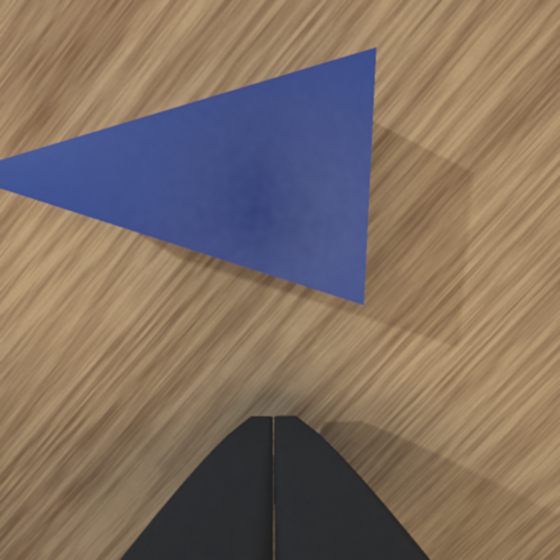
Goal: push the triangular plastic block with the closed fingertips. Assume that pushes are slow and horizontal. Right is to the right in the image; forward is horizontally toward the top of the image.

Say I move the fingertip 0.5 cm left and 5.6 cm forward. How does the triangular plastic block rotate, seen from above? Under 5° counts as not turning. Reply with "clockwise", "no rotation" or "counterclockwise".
counterclockwise
